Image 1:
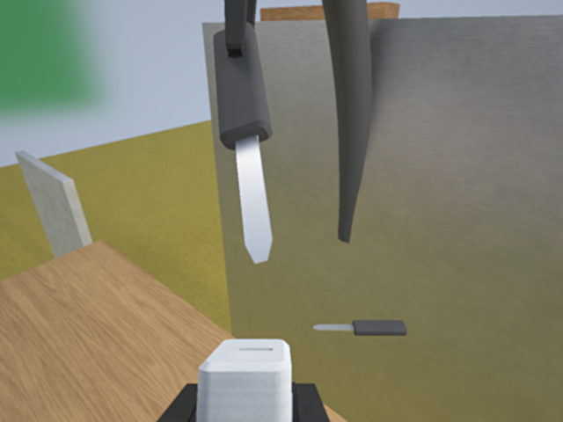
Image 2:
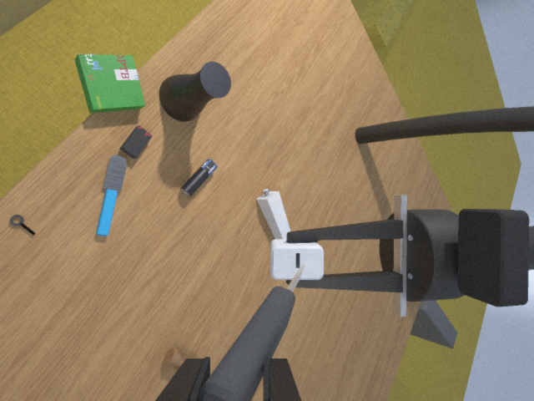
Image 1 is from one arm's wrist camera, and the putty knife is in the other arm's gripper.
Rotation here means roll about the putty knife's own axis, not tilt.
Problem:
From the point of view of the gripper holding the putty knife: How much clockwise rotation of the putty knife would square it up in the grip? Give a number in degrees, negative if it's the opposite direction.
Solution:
-15
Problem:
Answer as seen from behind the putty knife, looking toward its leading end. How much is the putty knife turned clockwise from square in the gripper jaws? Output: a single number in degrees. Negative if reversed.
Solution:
15
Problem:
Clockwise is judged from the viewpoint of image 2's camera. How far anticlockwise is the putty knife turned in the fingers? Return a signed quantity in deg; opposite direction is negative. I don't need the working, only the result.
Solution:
-15
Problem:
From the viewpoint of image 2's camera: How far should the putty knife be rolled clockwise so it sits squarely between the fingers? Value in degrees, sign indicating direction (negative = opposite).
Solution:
-15
